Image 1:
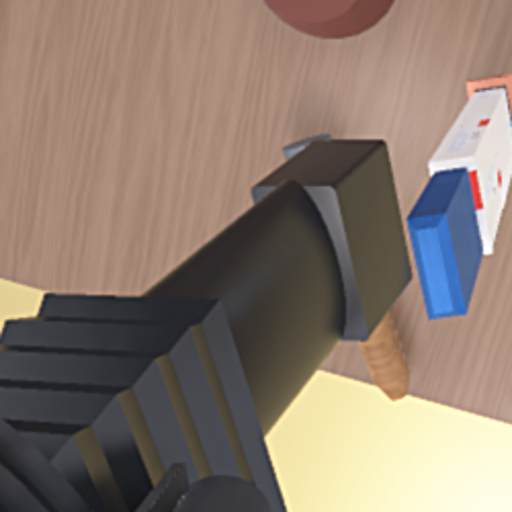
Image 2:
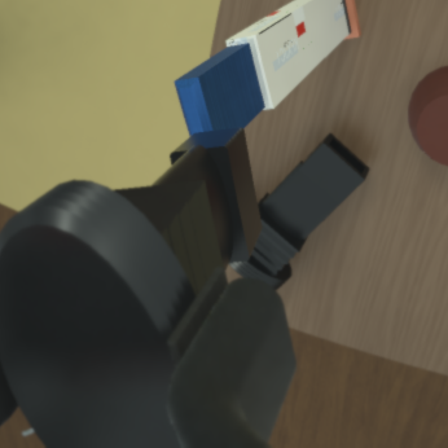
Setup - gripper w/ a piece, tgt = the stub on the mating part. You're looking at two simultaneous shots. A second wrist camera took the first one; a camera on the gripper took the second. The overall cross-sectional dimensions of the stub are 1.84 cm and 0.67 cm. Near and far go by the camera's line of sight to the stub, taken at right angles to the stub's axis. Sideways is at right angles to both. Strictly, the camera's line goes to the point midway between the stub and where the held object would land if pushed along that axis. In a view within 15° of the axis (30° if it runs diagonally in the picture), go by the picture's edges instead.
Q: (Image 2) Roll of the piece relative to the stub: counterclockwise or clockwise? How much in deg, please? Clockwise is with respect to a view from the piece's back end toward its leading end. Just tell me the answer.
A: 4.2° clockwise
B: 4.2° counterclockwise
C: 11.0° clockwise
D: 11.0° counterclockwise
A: A
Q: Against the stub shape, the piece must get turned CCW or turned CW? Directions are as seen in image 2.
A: CCW
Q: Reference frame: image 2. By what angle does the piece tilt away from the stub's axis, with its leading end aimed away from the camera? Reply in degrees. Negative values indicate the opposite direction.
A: 14.6
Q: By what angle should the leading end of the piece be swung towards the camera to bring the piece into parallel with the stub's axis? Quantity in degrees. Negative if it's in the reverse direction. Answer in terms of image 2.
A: 14.6
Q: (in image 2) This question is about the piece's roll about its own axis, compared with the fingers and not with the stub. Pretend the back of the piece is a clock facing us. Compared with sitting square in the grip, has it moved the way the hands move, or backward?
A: It has moved backward, 4.9°.
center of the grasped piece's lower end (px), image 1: [364, 211]
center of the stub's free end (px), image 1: [435, 271]
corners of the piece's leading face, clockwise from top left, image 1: [311, 139], [387, 138], [414, 280], [344, 278]
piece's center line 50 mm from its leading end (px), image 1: [159, 424]
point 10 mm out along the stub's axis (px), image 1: [425, 295]
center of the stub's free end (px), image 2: [193, 119]
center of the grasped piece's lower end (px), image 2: [227, 182]
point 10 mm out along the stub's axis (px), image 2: [173, 136]
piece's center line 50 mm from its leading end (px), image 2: [161, 278]
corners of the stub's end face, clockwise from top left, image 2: [178, 89], [190, 87], [208, 149], [196, 151]
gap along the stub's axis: 6.2 mm
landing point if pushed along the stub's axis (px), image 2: [237, 170]
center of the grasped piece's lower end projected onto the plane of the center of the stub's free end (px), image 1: [373, 200]
